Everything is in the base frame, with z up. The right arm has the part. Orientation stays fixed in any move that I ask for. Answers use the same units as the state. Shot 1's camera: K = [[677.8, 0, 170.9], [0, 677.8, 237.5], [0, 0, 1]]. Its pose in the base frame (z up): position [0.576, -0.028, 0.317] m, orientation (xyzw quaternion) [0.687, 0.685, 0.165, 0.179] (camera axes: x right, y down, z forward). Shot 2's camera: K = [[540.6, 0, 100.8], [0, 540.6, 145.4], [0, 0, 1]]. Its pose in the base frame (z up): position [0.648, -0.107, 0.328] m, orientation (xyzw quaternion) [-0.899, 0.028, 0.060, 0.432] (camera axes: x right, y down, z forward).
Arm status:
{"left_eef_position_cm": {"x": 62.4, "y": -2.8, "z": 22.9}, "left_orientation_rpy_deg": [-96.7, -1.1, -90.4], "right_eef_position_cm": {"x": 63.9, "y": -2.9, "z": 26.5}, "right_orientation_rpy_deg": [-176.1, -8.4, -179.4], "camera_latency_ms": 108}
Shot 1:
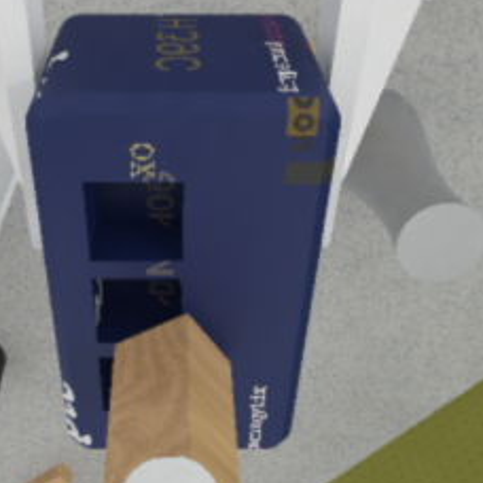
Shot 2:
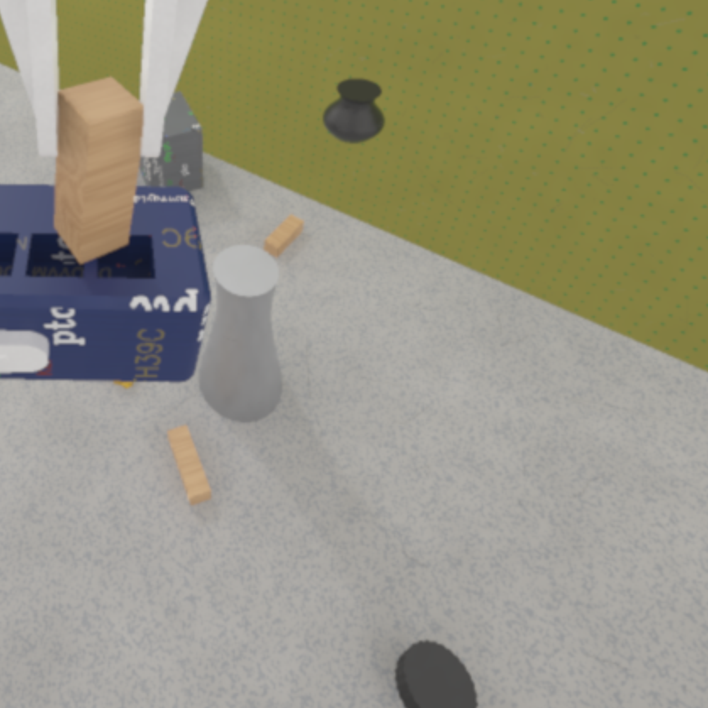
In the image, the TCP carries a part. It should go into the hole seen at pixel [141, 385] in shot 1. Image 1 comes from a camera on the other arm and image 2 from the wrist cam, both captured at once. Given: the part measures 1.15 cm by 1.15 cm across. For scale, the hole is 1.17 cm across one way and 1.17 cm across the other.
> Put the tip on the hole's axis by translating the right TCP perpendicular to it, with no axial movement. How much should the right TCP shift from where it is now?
{"x": 0.7, "y": -0.5, "z": -0.1}
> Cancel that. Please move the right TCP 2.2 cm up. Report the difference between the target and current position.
{"x": 0.0, "y": 0.0, "z": 2.2}
